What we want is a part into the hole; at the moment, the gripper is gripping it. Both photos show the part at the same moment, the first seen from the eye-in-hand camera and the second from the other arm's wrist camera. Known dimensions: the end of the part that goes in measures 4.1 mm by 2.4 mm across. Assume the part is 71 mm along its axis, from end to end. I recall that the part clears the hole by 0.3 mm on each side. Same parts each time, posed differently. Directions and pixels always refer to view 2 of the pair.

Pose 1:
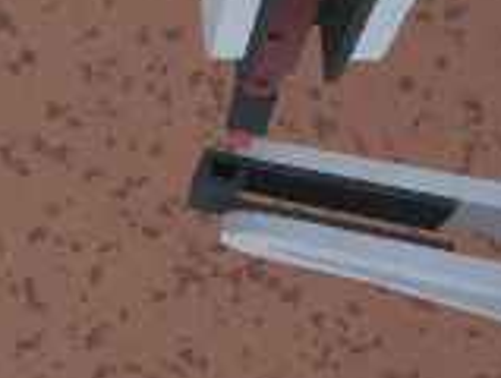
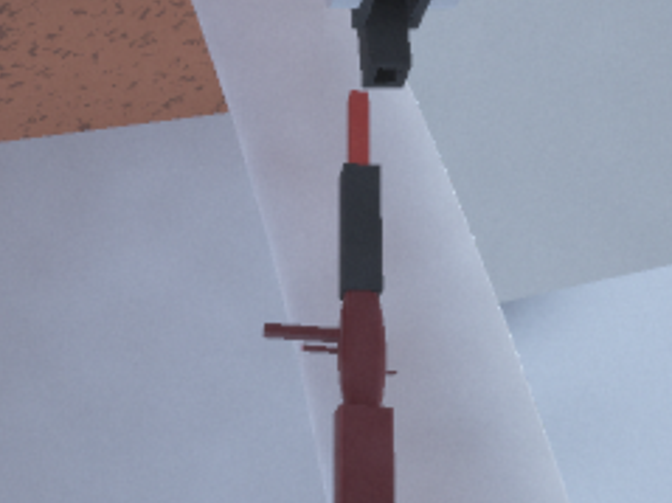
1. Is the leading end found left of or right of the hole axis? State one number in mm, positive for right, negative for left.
-4
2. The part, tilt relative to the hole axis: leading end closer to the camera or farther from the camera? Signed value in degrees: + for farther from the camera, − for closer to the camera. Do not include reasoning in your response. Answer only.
-2
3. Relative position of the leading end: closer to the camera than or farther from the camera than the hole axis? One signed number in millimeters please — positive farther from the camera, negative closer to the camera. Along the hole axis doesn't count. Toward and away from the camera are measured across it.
-2
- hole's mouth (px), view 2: (386, 76)
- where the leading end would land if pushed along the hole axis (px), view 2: (355, 71)

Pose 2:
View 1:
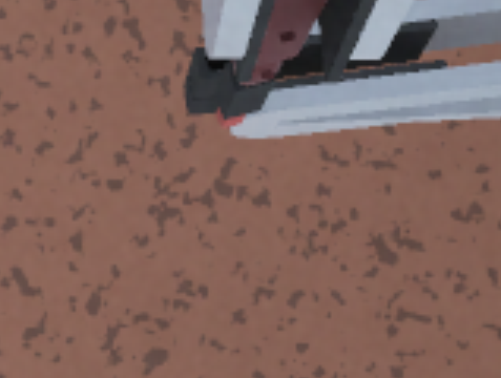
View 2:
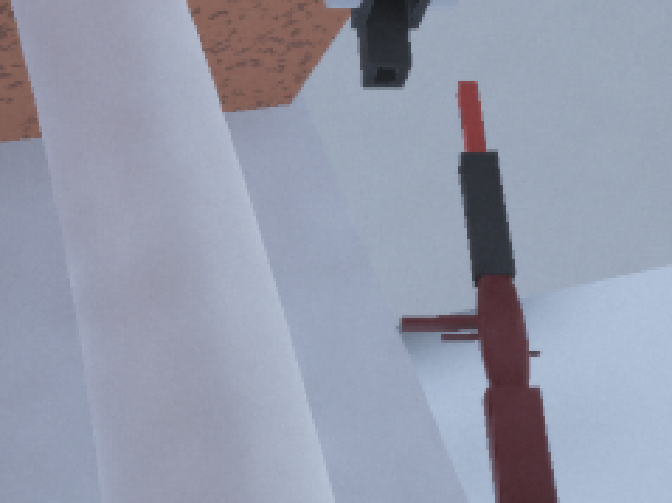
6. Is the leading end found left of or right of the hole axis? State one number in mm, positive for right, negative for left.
10
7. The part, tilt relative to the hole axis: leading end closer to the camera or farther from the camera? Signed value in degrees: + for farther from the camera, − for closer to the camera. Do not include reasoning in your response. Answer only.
0
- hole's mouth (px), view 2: (386, 76)
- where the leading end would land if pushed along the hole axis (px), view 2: (465, 77)

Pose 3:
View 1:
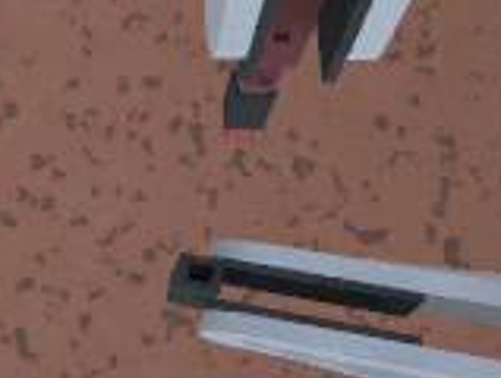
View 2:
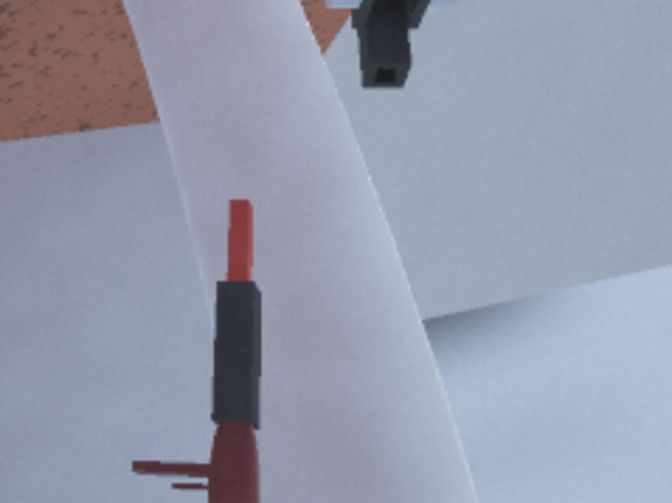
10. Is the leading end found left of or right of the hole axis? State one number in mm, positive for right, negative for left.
-19
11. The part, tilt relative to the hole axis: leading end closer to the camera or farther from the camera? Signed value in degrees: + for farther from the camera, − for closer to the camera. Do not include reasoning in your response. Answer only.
-1
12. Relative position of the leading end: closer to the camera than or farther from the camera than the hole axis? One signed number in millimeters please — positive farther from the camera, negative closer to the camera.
-3
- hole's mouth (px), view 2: (386, 76)
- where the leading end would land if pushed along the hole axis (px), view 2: (239, 71)
